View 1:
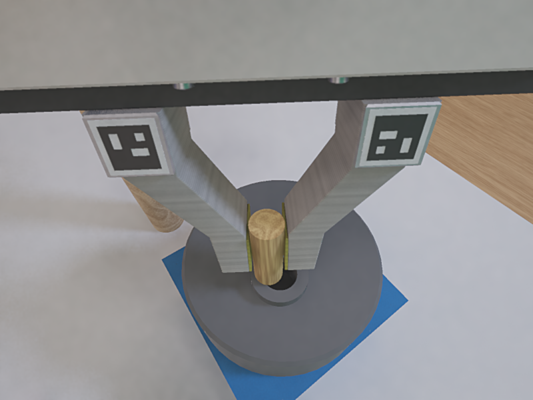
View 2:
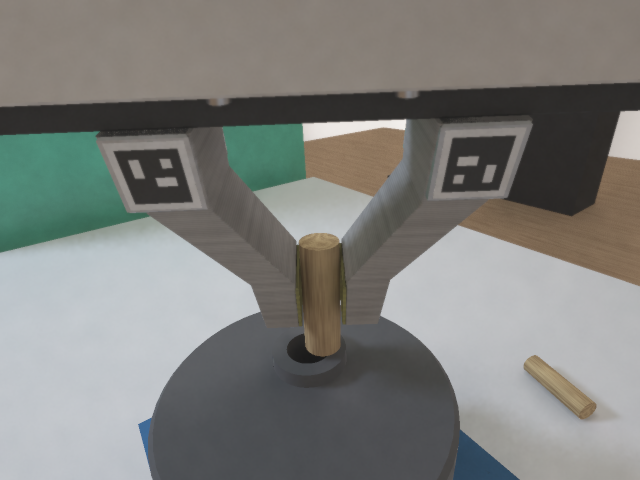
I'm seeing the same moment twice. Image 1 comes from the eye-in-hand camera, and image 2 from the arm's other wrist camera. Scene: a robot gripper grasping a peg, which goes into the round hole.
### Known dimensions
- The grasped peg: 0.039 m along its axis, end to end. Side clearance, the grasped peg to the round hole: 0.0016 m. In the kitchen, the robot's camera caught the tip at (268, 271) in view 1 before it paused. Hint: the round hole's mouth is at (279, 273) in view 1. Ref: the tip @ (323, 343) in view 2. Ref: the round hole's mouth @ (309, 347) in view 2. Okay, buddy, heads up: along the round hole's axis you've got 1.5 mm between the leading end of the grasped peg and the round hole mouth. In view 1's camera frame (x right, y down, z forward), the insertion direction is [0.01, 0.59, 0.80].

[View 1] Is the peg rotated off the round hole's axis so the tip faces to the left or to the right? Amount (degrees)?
right, 1 deg

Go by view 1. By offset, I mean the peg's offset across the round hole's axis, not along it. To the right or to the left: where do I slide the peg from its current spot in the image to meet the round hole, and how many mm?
To the right, 5 mm
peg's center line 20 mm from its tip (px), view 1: (267, 250)
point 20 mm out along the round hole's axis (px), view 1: (281, 252)
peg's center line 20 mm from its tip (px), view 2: (321, 294)
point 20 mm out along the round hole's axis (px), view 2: (305, 298)
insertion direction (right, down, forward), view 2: [0.05, 0.90, 0.43]
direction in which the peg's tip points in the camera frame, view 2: [0.03, 0.90, 0.43]
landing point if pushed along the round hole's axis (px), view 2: (323, 347)
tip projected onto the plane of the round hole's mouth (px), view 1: (268, 272)
